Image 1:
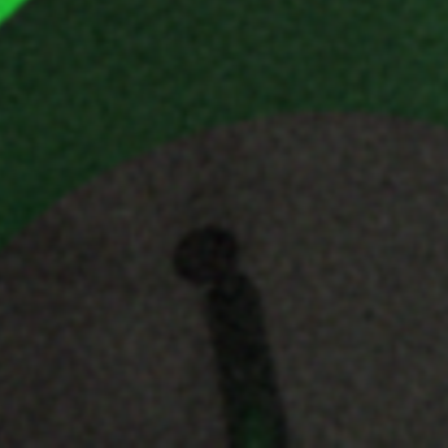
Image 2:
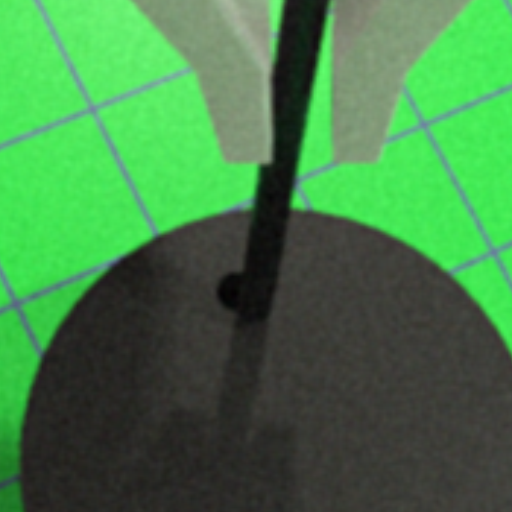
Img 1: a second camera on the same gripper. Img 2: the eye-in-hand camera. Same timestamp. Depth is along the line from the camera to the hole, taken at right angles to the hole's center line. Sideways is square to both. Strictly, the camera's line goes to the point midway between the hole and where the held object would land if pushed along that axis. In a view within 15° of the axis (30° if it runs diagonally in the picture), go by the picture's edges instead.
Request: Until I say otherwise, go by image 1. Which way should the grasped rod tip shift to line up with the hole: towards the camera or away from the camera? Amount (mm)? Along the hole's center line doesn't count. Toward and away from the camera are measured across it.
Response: 3.4 mm towards

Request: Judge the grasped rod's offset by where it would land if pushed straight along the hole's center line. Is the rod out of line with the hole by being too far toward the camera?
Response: No

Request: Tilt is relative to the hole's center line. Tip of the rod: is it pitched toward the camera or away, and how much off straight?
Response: Away, 15.9°

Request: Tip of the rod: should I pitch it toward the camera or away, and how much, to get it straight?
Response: Toward, 15.9°
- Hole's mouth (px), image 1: (205, 255)
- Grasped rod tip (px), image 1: (232, 300)
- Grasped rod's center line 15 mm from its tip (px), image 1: (248, 384)
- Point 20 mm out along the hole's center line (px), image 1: (231, 432)
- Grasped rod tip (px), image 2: (254, 310)
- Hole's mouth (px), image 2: (237, 292)
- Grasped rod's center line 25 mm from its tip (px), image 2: (272, 204)
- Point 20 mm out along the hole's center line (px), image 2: (253, 247)
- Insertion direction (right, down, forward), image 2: [-0.15, 0.22, 0.96]
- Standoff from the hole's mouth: 2.1 mm
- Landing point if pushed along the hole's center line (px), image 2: (252, 314)
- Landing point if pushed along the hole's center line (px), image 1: (230, 283)

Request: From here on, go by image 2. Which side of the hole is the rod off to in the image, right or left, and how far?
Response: Right, 3.2 mm

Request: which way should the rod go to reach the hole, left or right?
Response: left
